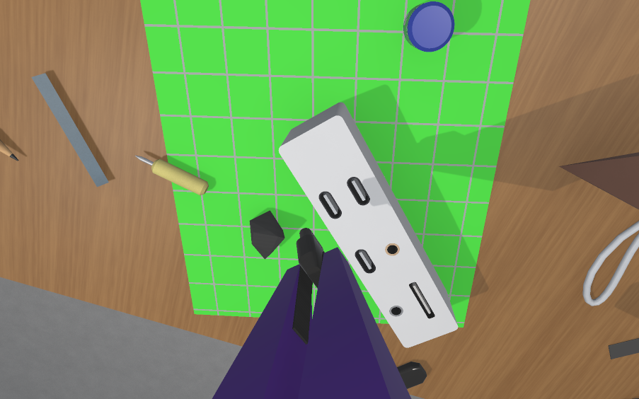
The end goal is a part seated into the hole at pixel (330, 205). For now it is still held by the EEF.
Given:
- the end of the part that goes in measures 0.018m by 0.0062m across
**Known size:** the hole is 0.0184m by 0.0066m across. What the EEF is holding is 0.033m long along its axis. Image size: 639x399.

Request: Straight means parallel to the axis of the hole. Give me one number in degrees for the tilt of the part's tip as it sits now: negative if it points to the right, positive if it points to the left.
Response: +11.8°
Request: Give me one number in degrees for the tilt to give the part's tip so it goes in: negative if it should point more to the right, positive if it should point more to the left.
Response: -11.8°
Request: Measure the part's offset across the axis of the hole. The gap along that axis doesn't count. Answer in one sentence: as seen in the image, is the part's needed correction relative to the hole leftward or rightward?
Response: Its needed correction is rightward.
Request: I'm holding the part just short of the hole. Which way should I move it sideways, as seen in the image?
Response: Right.
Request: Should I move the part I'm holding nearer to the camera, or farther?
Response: I should move it nearer.
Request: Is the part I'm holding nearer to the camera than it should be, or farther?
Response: It's farther than it should be.
